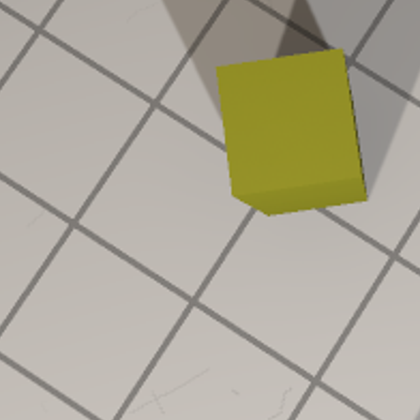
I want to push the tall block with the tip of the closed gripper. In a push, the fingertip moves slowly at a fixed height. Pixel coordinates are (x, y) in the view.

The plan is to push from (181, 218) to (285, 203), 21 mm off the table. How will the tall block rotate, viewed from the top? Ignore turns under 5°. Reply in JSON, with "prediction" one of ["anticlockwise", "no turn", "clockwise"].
{"prediction": "anticlockwise"}
